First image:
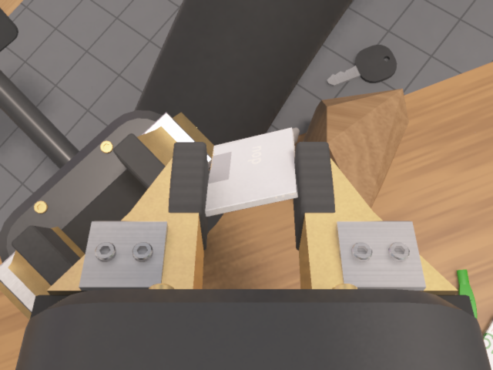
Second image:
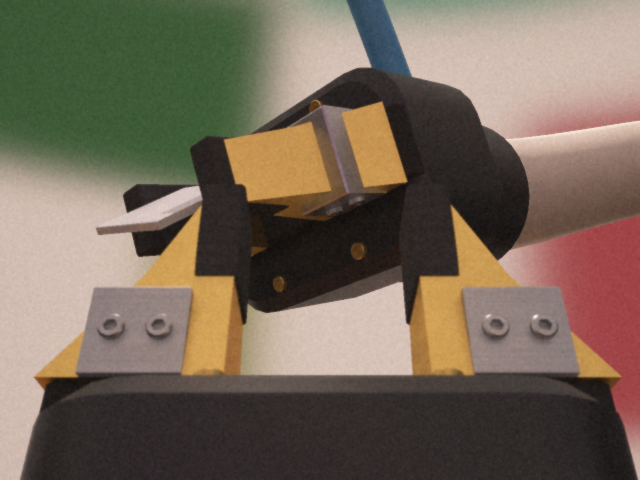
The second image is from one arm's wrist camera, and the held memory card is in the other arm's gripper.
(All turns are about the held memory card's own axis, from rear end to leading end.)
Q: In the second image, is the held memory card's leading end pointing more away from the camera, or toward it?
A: Toward

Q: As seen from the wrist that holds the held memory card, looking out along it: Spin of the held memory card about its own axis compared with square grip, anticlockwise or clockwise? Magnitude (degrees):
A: Anticlockwise, 16.3 degrees
